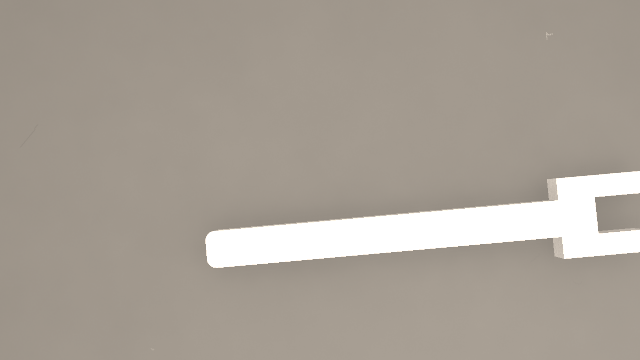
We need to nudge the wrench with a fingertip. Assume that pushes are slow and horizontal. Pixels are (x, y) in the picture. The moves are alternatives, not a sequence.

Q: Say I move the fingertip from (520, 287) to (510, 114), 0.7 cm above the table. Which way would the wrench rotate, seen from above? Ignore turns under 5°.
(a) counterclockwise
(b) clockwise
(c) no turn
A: a

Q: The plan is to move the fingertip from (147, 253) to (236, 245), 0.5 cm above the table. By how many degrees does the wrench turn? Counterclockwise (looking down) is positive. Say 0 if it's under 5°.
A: 0

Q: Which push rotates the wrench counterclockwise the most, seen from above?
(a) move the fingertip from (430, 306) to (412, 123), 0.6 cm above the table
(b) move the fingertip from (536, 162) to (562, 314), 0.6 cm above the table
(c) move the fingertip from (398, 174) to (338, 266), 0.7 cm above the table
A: (c)
